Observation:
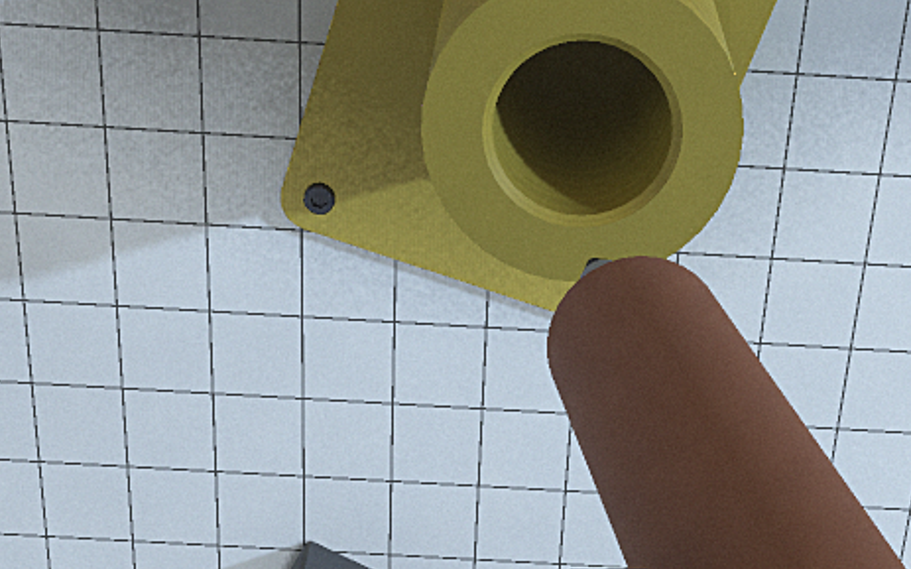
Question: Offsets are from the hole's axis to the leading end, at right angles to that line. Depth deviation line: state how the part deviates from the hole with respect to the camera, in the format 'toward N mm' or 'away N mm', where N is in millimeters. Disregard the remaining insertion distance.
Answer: away 10.7 mm
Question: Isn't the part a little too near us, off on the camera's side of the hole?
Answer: No
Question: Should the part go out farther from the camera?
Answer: No
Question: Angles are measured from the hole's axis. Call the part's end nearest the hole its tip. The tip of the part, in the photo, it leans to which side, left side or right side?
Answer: left
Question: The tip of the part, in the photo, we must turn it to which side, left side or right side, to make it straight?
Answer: right
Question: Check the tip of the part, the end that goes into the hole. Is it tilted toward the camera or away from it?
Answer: Away from it
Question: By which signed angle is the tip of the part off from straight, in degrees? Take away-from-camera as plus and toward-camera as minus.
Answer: +5°
